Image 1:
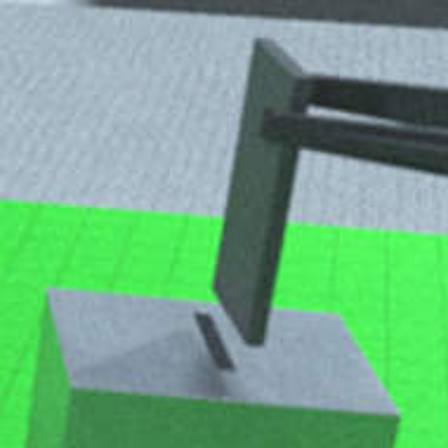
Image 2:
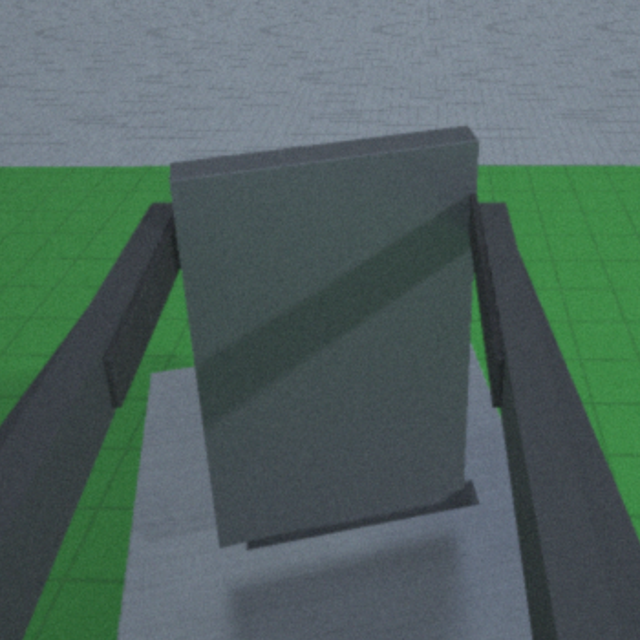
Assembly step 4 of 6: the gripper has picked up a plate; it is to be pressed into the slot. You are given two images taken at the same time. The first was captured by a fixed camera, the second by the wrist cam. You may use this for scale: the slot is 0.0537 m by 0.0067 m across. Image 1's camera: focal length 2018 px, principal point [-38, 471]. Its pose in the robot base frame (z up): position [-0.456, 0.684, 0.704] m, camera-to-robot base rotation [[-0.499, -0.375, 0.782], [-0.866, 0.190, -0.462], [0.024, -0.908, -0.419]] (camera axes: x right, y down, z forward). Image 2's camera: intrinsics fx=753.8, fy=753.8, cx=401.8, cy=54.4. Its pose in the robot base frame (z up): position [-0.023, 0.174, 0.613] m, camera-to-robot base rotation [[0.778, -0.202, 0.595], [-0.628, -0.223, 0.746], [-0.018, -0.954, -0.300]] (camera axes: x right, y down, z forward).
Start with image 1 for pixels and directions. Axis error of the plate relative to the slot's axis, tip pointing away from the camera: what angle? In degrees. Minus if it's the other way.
0
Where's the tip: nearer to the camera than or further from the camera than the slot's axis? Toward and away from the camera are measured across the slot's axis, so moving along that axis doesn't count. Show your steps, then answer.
Image 1: tip at [236, 317], slot at [213, 340]
Image 2: tip at [343, 505], slot at [364, 513]
Let g be the gap along the axis, d the offset away from image 1's camera, and s the offset to the right in image 1
s ≈ 6.2 mm
In image 1 it looks 8.9 mm out along the axis: 0.94 g + 0.34 d = 8.9
In image 2 it looks -4.4 mm across the axis (right is positive): 1.0 d - 0.09 s = -4.4
Solving: g = 10.9 mm, d = -3.8 mm
So: Nearer
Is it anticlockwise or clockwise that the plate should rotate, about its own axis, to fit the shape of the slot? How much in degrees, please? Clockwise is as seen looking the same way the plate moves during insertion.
3° clockwise
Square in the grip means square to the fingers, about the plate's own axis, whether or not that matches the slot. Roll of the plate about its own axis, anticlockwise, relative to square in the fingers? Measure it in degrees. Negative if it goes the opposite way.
15
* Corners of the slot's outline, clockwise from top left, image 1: [192, 312], [210, 313], [236, 371], [216, 369]
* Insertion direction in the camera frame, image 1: [-0.11, 0.90, 0.41]
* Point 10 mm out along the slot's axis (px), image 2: [363, 482]
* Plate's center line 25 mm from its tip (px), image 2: [340, 420]
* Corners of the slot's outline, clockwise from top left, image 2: [245, 522], [471, 479], [480, 504], [245, 550]
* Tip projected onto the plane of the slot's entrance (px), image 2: [345, 538]
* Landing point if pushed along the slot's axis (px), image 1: [231, 347]
